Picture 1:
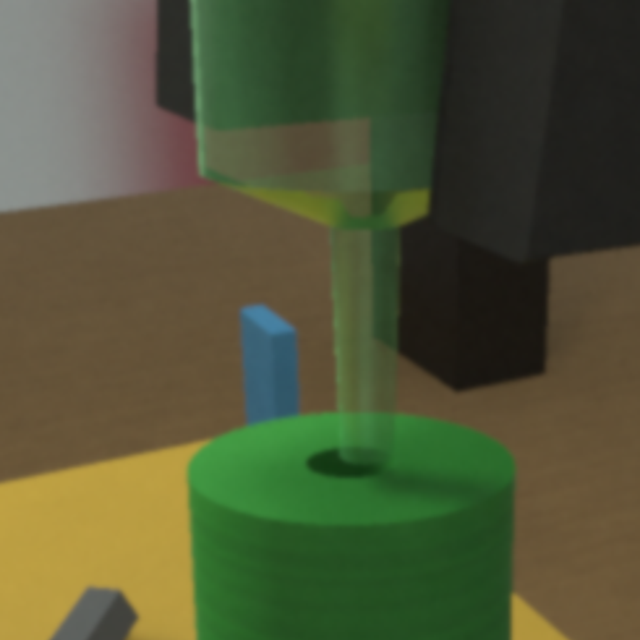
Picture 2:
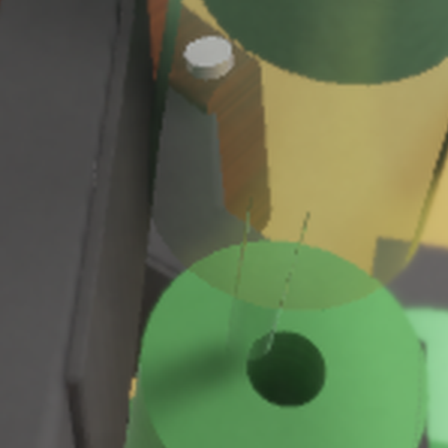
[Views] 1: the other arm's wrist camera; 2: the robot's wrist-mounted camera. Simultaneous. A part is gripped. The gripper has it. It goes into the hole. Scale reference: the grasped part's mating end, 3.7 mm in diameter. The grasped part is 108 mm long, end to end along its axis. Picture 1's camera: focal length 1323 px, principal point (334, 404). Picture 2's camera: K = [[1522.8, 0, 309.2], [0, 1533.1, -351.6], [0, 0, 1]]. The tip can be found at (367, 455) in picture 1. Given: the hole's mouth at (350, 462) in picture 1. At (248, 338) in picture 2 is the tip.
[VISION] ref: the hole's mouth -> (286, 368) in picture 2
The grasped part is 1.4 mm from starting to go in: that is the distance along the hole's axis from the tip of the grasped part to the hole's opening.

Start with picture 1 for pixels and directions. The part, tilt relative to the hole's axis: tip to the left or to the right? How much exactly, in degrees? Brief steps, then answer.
Tip at (367, 455)
20 mm back along its center line: (363, 89)
If it were straight, that would be at (363, 89)
The difference has a component of 0.0 px to the left
At about 19.4 px/mm, that's 0.0 / 19.4 = 0.0 mm
Its rear end leans asin(0.0 / 20) = 0° that way
Answer: 0 degrees

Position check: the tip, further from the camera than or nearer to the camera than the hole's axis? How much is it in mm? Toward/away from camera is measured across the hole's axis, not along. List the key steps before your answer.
Picture 1: tip at (367, 455), hole at (350, 462)
Picture 2: tip at (248, 338), hole at (286, 368)
Let g be the gap along the axis, d the offset away from picture 1's camera, and s the offset to the right in picture 1
s ≈ 1.0 mm
In picture 1 it looks 0.4 mm out along the axis: 0.94 g + 0.34 d = 0.4
In picture 2 it looks -2.8 mm across the axis (right is positive): 0.9 d - 0.43 s = -2.8
Solving: g = 1.4 mm, d = -2.6 mm
Answer: Nearer, 2.6 mm
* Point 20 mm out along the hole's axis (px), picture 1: (345, 112)
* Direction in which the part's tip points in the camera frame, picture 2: [-0.16, 0.83, 0.53]
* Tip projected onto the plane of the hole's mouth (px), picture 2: (245, 351)
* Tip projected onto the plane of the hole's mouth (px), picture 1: (367, 478)

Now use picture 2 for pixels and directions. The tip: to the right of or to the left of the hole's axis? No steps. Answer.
Left

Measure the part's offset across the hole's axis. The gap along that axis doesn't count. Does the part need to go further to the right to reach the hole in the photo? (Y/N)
Y
